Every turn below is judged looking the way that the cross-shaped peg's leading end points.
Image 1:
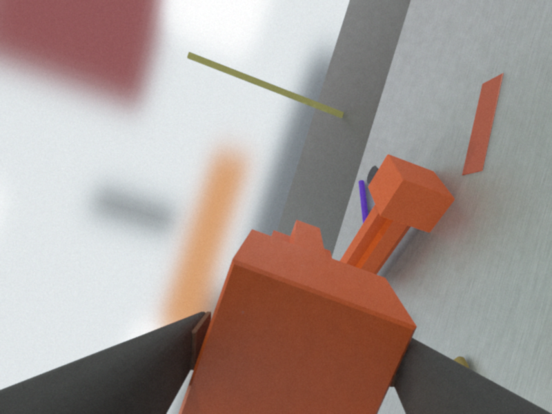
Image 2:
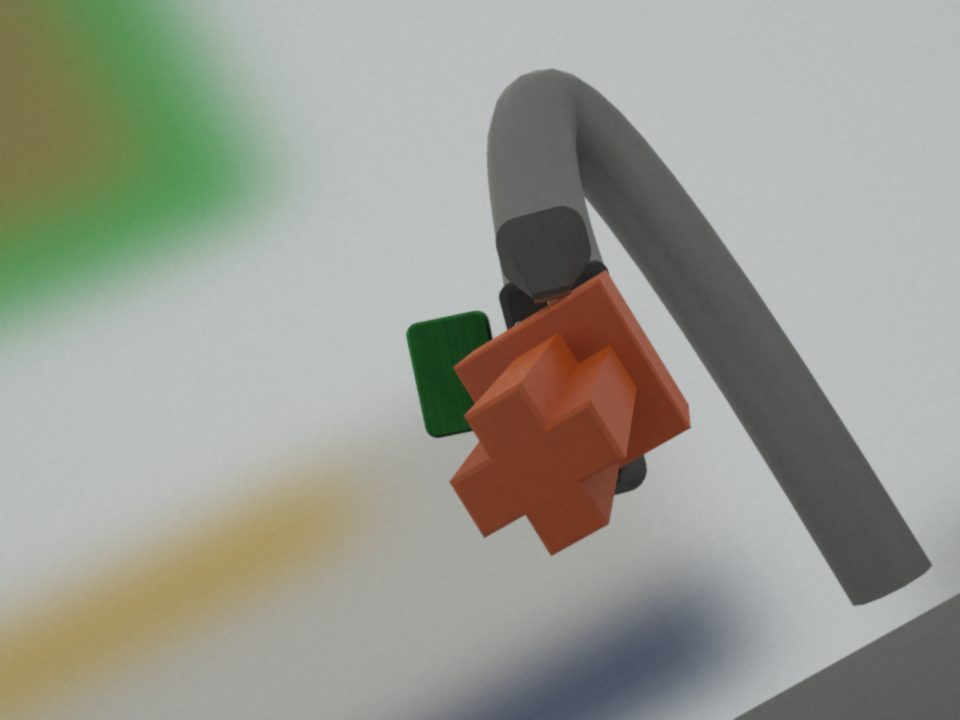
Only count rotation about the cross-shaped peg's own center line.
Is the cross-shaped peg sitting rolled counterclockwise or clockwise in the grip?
clockwise
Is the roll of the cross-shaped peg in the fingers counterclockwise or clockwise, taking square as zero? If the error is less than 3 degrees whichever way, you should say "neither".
clockwise
